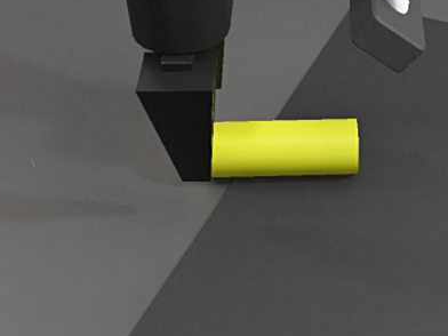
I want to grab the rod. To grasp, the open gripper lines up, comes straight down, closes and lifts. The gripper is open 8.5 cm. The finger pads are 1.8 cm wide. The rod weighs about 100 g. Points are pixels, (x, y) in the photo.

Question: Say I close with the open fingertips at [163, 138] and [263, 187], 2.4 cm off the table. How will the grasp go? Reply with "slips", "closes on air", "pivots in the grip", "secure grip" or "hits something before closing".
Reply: slips
